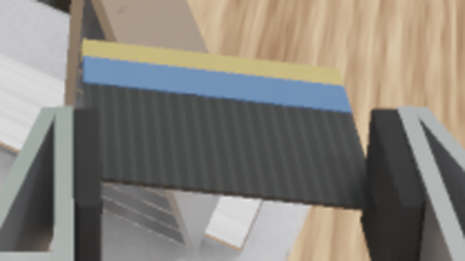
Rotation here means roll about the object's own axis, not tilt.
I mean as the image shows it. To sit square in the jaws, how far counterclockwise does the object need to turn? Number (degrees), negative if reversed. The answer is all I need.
7
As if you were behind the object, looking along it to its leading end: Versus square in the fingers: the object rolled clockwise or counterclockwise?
clockwise
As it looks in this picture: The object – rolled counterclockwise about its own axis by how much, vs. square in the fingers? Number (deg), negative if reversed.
-7
